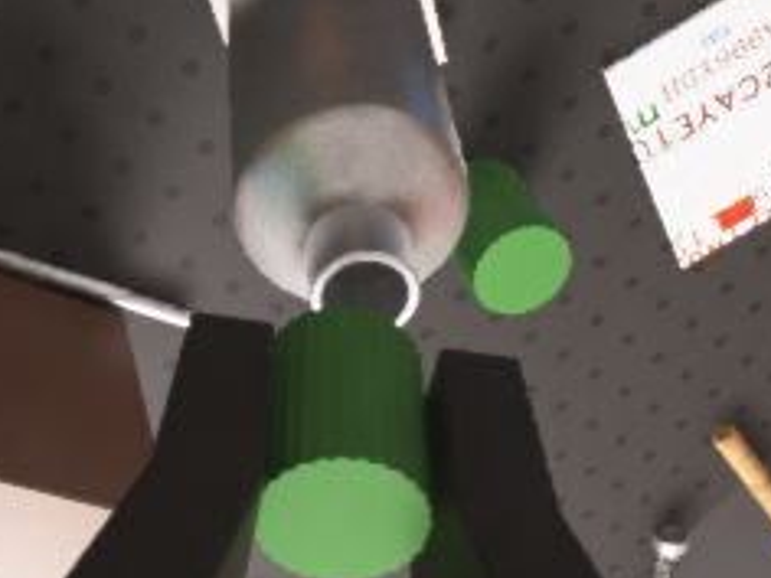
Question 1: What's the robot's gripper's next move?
Tilt the grasped cap's back end 4.3° to the right, pivoting on its leading end. Move the grasped cap 4.0 mm to the right and 2.9 mm toward the viewer. Then guide it straight on.
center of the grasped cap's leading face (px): (342, 368)
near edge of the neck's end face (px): (359, 252)
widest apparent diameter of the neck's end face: 110 px
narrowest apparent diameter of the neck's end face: 87 px
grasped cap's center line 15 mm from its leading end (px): (342, 453)
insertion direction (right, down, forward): [-0.08, -0.70, 0.71]
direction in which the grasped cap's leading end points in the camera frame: [0.00, -0.69, 0.72]
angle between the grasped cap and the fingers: 0.0°
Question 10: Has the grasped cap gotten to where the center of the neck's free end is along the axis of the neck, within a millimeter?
no
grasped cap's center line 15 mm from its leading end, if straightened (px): (352, 455)
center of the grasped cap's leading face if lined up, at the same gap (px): (372, 346)
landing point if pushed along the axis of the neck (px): (336, 319)
